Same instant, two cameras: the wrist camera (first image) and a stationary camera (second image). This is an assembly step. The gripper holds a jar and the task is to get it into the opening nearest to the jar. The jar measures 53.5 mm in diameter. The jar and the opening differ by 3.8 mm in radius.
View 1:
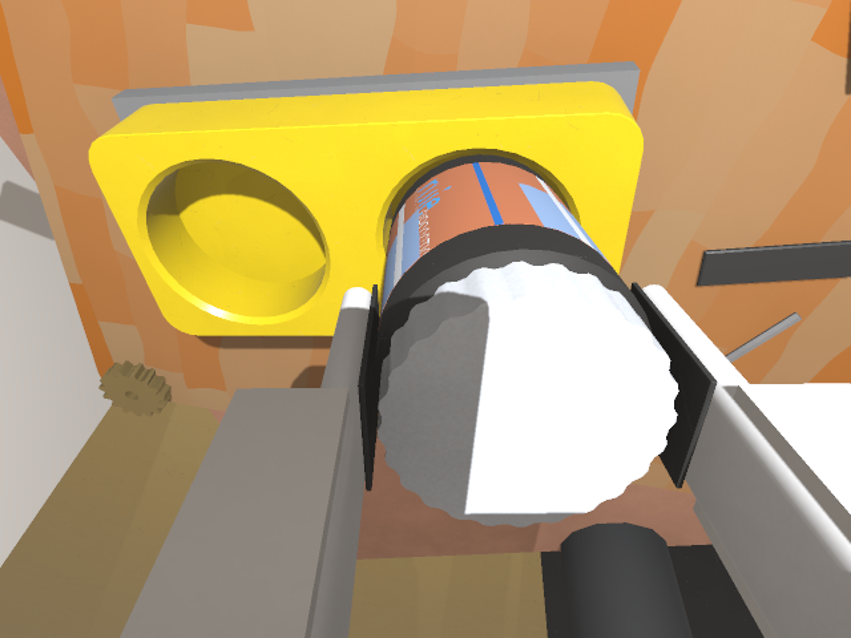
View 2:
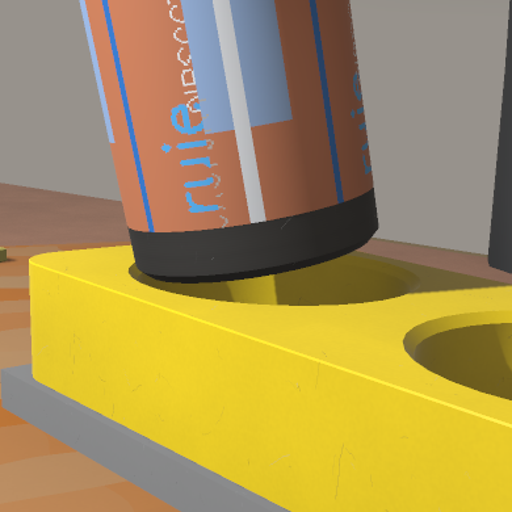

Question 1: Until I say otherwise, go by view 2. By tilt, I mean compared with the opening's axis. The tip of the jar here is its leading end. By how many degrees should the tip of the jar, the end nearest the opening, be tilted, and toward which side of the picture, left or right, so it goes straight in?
11° to the left
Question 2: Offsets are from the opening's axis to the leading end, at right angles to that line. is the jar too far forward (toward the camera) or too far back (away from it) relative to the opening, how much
too far forward, 3.3 mm
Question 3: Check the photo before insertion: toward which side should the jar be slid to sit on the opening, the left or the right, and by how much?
The right, 3.8 mm
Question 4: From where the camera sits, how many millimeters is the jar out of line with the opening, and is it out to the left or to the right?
3.8 mm, to the left
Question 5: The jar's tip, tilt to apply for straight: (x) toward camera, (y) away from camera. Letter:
x
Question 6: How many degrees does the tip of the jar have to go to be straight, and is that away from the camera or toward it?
2°, toward the camera
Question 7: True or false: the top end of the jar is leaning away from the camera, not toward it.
False
